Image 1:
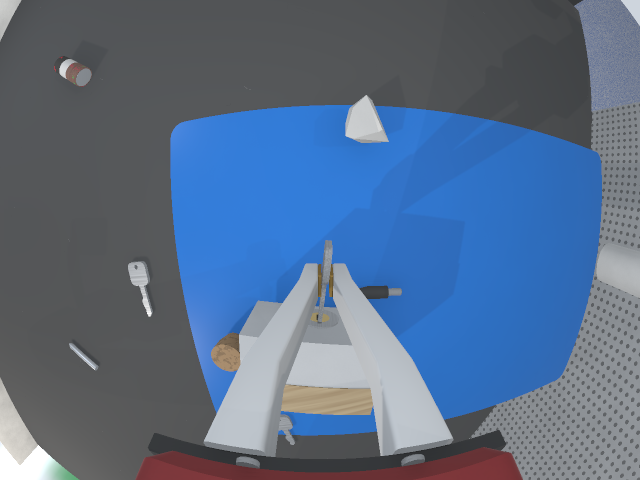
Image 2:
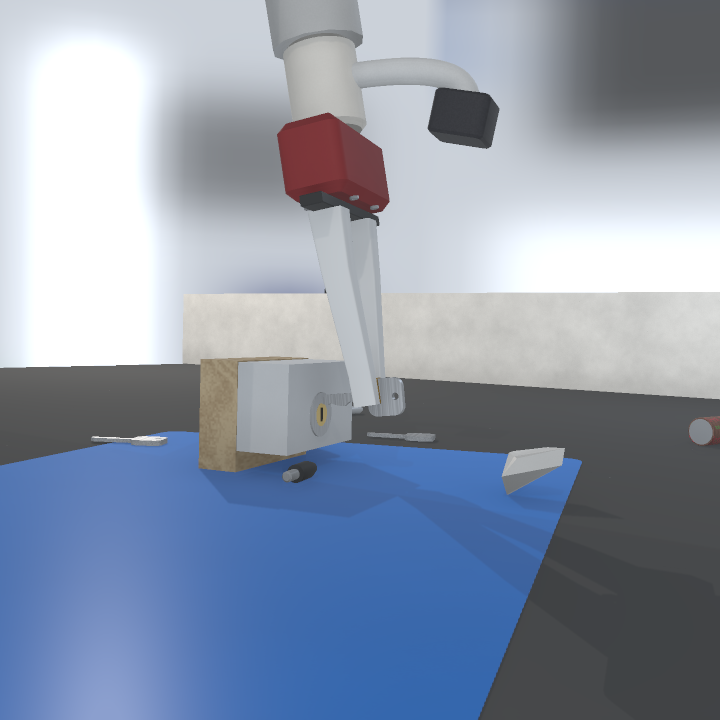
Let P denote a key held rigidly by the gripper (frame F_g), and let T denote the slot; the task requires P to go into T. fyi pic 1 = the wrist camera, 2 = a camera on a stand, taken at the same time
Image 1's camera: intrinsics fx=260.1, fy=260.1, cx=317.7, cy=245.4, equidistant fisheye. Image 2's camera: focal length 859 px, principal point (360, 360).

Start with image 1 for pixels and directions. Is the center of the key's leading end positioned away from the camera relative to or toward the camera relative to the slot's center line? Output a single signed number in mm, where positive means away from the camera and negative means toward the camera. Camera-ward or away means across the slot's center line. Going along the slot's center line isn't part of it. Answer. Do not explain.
-7.5
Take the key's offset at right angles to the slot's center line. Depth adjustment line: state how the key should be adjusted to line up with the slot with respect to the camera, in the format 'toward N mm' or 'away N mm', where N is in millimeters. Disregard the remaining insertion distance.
away 7.5 mm
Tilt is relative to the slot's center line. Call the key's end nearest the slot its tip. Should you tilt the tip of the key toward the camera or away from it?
toward
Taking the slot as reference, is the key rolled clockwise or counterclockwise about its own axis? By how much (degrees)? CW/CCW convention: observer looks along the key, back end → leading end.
0.0 degrees
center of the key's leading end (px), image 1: (319, 322)
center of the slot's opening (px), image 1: (318, 317)
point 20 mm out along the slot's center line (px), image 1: (321, 287)
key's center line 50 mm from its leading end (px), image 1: (328, 243)
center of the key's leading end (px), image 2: (322, 401)
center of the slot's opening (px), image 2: (321, 414)
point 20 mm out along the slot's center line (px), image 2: (353, 416)
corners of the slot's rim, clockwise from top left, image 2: (320, 407), (323, 407), (322, 421), (320, 421)
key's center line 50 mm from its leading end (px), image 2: (403, 395)
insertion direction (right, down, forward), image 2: [-0.91, -0.04, 0.41]
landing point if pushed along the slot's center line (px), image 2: (321, 401)
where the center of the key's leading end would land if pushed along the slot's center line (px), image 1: (319, 322)
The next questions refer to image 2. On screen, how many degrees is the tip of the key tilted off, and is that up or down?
6.9°, down
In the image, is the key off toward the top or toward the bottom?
Top
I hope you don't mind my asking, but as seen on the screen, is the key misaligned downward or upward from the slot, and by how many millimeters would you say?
Upward, 7.4 mm
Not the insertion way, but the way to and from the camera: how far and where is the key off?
1.0 mm too close to the camera
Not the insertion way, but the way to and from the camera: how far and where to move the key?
1.0 mm farther from the camera
